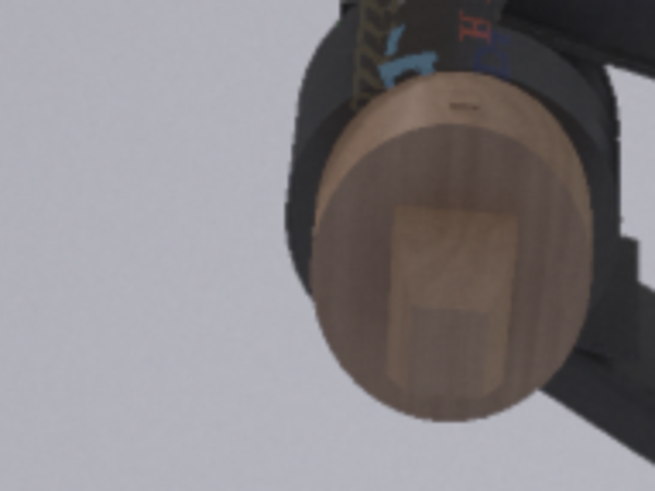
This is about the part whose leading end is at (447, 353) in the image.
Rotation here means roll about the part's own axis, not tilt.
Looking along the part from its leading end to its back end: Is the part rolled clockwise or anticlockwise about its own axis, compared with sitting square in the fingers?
Anticlockwise
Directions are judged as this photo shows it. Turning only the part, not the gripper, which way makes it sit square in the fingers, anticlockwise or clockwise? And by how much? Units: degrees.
15 degrees clockwise
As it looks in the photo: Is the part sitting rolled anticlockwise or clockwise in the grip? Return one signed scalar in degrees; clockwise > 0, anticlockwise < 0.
-15
